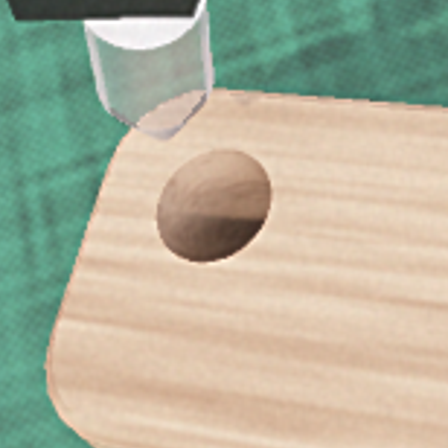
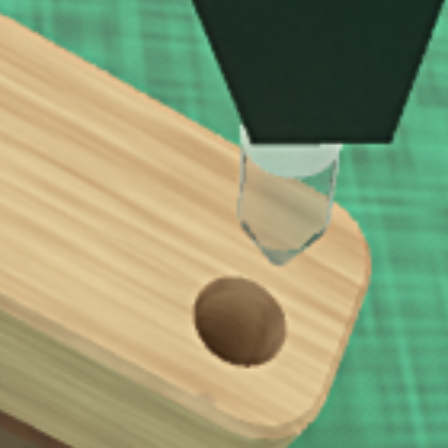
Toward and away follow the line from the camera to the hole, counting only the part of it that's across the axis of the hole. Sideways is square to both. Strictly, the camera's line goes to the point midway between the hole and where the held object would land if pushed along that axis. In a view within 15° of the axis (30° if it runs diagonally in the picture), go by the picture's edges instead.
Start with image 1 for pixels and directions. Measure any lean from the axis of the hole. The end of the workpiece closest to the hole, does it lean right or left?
It leans left.

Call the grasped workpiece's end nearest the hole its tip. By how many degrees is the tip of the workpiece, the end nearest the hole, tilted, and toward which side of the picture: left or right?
14.8° to the left

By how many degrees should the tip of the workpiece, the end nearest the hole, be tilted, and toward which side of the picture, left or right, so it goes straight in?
14.8° to the right

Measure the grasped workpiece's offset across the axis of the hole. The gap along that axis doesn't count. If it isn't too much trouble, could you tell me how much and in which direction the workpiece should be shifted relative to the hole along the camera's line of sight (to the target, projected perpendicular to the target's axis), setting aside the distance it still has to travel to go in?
1.0 mm away from the camera

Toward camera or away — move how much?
1.0 mm away from the camera.

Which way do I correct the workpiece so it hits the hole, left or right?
left

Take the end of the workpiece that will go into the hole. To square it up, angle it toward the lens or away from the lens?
Toward the lens
